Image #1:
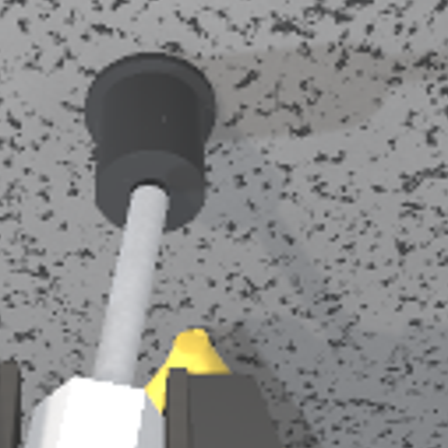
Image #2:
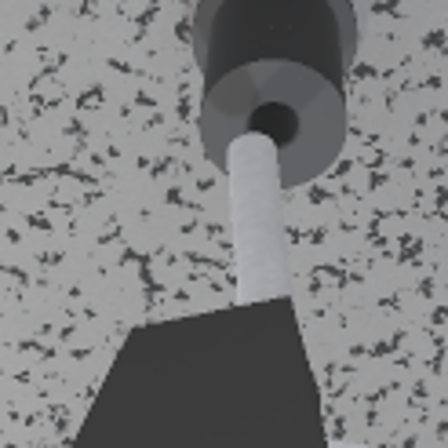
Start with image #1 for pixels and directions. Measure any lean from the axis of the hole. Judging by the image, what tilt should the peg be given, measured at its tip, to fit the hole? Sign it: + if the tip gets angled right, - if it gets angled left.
-8°
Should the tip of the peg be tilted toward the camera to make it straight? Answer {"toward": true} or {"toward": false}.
{"toward": false}
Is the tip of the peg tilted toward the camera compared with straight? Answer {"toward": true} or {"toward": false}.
{"toward": true}
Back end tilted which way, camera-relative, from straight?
Away from the camera.
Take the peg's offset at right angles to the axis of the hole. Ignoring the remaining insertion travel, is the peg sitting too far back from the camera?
No.
